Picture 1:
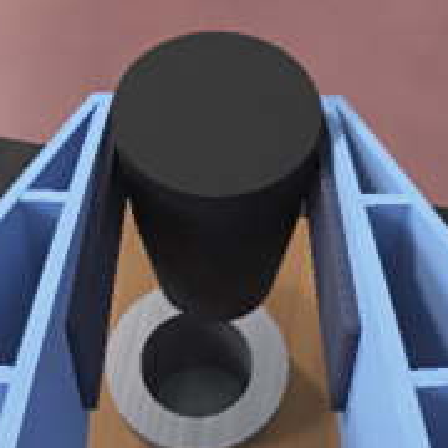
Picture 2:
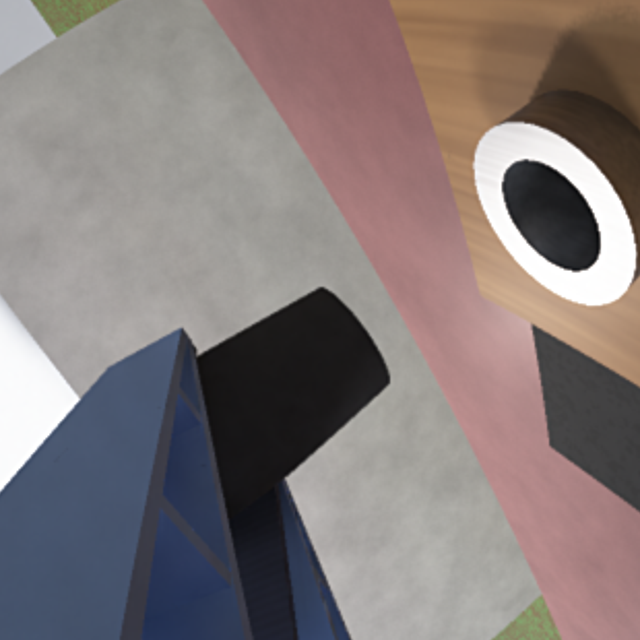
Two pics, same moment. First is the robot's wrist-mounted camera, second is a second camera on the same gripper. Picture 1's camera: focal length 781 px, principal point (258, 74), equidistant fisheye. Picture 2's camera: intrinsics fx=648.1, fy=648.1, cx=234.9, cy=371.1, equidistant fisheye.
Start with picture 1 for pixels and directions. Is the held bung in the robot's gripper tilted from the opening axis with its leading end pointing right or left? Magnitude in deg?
Left, 0.3°
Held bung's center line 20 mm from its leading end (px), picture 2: (245, 413)
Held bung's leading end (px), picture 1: (216, 268)
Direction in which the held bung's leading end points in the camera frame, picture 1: [-0.05, 0.66, 0.75]
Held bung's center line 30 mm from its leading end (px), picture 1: (216, 156)
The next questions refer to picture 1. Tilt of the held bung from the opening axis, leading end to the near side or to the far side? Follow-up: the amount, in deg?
Near side, 3.1°
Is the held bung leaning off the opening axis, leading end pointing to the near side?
Yes
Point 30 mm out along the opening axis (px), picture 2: (430, 315)
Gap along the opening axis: 42.3 mm
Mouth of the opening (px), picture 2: (549, 217)
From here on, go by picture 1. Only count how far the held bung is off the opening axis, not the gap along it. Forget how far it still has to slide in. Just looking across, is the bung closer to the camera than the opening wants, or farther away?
farther away
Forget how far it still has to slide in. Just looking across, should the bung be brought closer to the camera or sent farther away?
closer
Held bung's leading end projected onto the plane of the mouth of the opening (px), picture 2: (532, 195)
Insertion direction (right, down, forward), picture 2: [0.80, -0.60, 0.10]
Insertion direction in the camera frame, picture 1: [-0.04, 0.61, 0.79]
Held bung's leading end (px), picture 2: (352, 337)
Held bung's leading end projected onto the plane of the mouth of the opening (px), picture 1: (216, 351)
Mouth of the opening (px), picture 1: (196, 363)
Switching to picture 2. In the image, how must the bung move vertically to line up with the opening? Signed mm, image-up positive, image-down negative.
-4.8 mm
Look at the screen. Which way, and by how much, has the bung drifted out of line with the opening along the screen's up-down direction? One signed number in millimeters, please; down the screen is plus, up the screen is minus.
-4.8 mm
